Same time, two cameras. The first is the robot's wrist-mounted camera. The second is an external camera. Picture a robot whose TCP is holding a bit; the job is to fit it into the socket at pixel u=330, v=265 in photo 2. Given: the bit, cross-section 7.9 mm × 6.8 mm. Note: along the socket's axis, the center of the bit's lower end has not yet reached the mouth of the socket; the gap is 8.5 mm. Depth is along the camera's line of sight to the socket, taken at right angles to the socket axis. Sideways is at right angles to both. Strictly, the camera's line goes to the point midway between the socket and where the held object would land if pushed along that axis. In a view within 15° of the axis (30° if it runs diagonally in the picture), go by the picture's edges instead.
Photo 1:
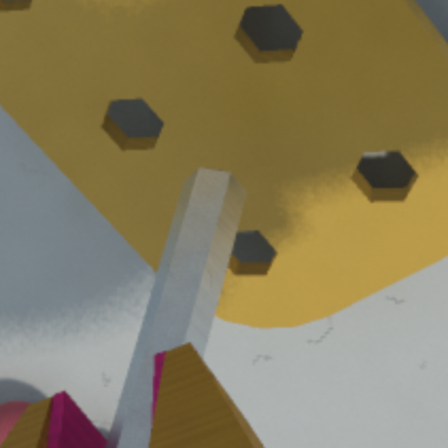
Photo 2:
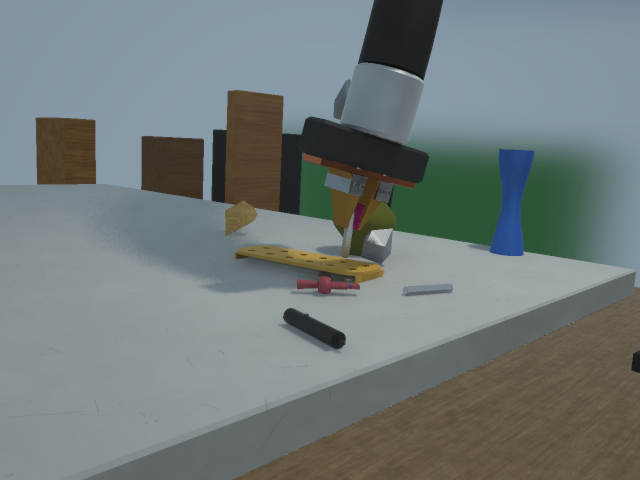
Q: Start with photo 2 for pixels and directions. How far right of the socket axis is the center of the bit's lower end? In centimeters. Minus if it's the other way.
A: 1.28
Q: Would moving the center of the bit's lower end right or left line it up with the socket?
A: Left
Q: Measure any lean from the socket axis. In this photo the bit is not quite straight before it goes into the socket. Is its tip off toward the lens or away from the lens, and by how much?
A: Away from the lens, 21°
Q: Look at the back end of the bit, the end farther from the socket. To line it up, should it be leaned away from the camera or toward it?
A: Away
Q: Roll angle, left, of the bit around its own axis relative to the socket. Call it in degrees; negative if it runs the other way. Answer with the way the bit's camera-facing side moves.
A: 13
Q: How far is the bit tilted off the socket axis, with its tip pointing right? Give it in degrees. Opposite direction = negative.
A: -4
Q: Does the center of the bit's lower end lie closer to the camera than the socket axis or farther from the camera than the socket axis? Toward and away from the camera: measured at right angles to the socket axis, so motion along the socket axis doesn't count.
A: Farther
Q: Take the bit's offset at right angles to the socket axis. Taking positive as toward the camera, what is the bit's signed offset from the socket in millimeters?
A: -1.8 mm
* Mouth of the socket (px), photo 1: (132, 124)
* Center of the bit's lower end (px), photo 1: (216, 183)
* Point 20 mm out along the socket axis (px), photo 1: (89, 210)
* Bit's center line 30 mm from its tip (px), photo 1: (156, 398)
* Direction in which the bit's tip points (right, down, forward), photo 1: [0.23, -0.83, 0.50]
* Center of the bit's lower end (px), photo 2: (344, 256)
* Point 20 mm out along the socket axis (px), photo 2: (331, 243)
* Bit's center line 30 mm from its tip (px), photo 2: (348, 227)
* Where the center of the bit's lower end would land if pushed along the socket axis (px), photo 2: (344, 265)
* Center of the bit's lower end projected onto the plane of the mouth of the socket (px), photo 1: (229, 148)
